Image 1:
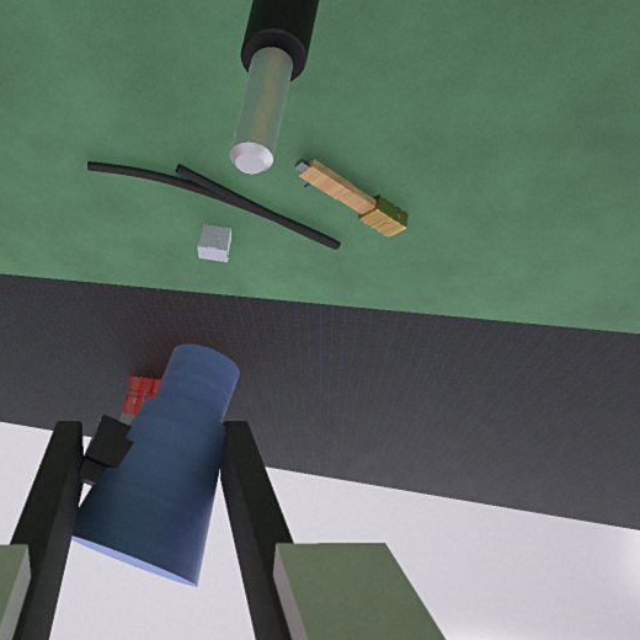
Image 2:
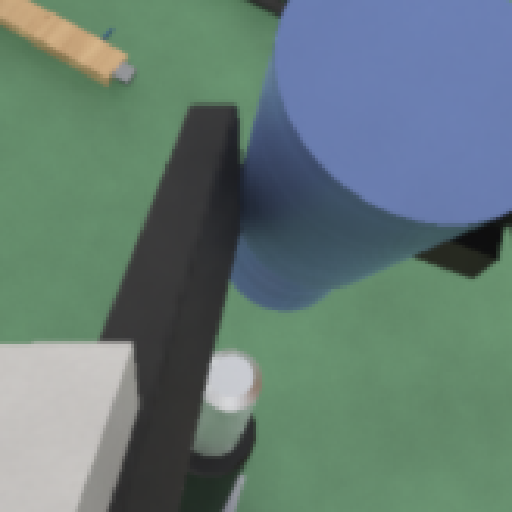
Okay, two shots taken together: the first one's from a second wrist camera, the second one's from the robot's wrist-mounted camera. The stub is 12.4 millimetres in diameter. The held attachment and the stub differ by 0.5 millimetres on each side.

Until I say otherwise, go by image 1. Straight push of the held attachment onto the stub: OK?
Not yet. Swing the held attachment's back end 8.0 deg to the right and 3.4 deg away from the viewer, pivoting on its leading end. Move the held attachment 2.2 mm away from the viewer. Then slide it straight on.
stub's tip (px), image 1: (249, 164)
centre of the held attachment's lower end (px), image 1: (206, 362)
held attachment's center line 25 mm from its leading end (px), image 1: (172, 449)
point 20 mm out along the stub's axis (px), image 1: (236, 226)
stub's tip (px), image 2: (231, 376)
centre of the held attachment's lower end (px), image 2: (280, 253)
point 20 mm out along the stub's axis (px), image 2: (245, 338)
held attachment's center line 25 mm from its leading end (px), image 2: (337, 185)
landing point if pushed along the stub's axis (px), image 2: (230, 387)
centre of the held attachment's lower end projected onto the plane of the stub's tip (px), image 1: (251, 158)
